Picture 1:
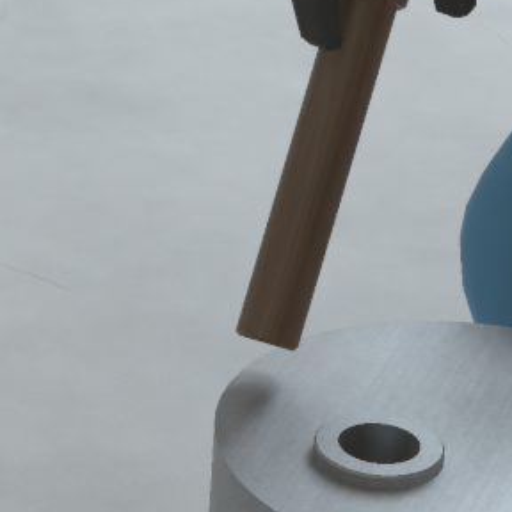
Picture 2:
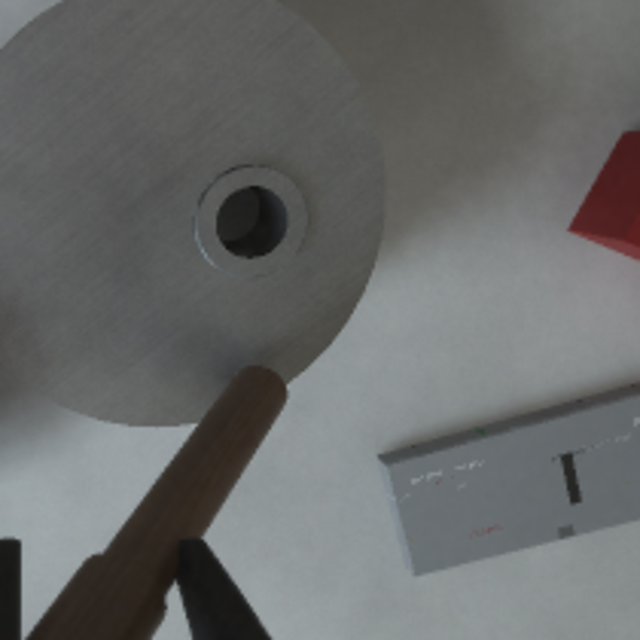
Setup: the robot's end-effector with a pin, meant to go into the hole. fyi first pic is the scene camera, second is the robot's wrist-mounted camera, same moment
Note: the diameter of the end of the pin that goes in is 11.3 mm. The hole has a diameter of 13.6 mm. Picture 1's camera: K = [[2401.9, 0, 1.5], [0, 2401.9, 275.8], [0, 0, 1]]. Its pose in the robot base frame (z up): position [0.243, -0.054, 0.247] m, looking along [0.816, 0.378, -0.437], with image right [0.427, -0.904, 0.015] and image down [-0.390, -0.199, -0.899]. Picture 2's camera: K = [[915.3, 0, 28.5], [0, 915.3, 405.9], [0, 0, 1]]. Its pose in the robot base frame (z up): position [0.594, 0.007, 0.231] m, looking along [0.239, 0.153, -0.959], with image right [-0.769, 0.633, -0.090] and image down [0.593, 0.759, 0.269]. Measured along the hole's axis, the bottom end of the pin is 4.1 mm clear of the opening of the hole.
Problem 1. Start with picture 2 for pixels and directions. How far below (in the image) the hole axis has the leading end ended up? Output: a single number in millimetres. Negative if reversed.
32
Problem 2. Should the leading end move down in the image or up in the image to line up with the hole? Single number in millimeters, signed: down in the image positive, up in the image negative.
-32
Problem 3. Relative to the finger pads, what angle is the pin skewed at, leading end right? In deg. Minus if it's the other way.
30.1
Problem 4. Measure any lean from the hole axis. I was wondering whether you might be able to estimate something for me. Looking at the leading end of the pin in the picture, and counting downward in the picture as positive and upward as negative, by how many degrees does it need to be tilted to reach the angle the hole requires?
+15.6°
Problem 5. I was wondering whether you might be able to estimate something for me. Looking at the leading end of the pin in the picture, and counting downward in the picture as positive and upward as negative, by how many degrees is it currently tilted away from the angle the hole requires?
-15.6°
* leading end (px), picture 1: (265, 343)
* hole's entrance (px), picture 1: (379, 443)
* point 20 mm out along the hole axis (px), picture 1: (389, 335)
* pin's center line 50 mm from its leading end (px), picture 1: (346, 67)
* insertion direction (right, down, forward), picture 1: [-0.01, 0.90, 0.44]
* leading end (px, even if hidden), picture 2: (260, 389)
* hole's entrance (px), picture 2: (251, 222)
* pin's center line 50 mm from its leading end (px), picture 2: (157, 539)
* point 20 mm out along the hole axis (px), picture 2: (268, 231)
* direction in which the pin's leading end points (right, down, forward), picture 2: [0.50, -0.48, 0.72]
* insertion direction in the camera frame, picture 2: [0.09, -0.27, 0.96]
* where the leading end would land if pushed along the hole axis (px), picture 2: (257, 384)
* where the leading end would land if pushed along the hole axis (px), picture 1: (264, 363)
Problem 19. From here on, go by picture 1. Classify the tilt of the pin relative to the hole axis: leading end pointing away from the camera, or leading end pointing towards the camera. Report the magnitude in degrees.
towards, 28.1 degrees
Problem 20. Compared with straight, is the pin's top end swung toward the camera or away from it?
The top end is swung away from the camera.
